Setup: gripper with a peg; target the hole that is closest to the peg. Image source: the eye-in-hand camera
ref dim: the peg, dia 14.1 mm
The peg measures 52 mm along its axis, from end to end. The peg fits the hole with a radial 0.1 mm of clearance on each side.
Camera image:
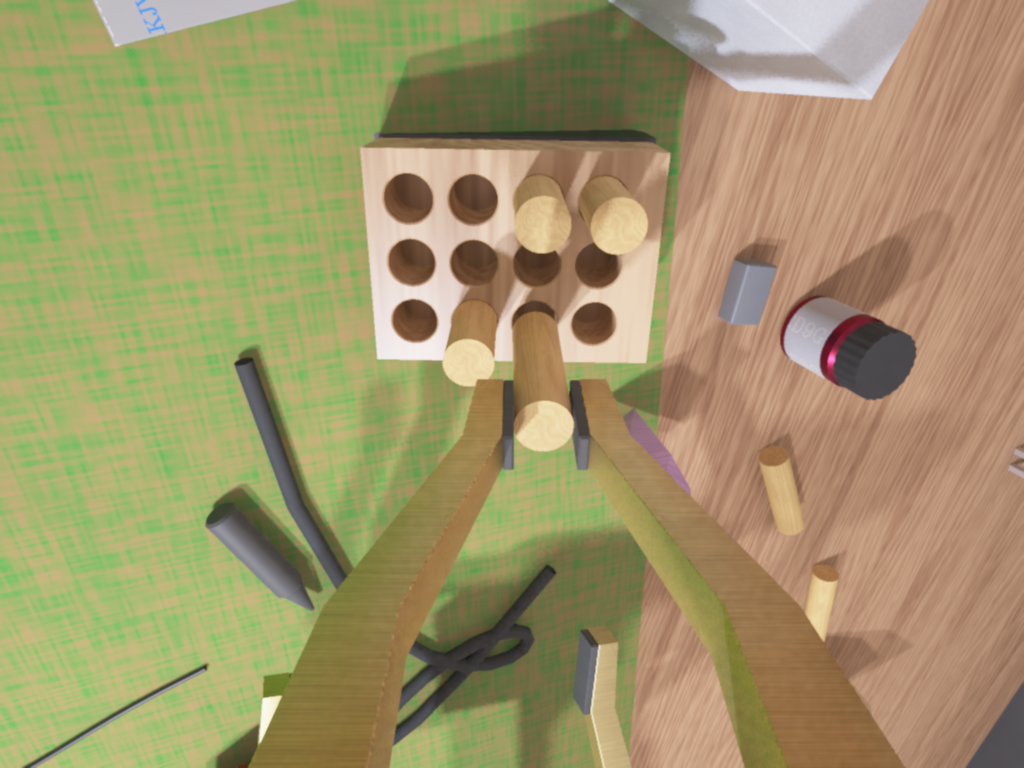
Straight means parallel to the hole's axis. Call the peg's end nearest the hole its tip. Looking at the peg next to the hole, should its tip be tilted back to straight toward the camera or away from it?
Its tip should be tilted back away from the camera.
